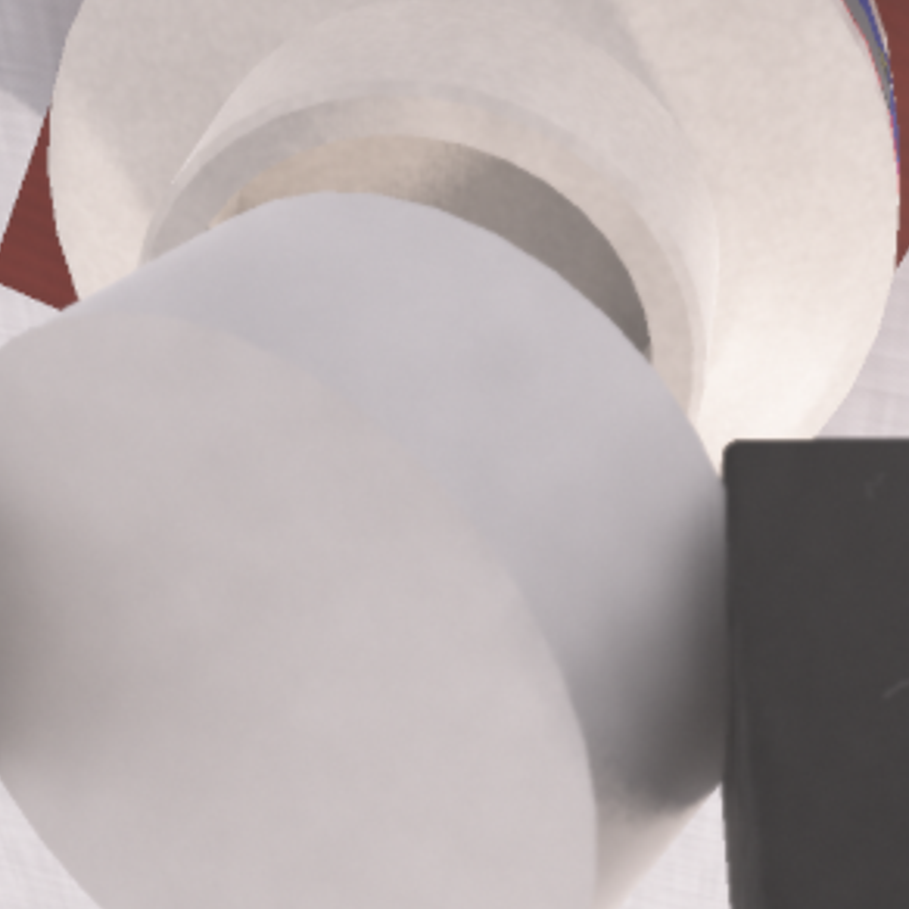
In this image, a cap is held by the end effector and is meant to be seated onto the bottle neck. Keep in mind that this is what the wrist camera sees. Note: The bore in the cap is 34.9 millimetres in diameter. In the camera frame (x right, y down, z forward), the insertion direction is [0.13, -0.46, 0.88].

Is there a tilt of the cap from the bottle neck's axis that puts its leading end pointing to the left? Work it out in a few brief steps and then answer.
Leading end at [421, 542]
10 mm back along its center line: [305, 639]
If it were straight, that would be at [383, 664]
The difference has a component of 81.6 px to the left
At about 20.86 px/mm, that's 81.6 / 20.86 = 3.9 mm
Its back end leans asin(3.9 / 10) = 23° that way, so its leading end points to the right
So: no
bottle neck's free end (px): [413, 354]
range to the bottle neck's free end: 12.4 cm
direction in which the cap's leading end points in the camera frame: [0.51, -0.36, 0.78]
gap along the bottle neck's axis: 17.0 mm
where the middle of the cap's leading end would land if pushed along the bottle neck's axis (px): [473, 376]
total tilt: 24°
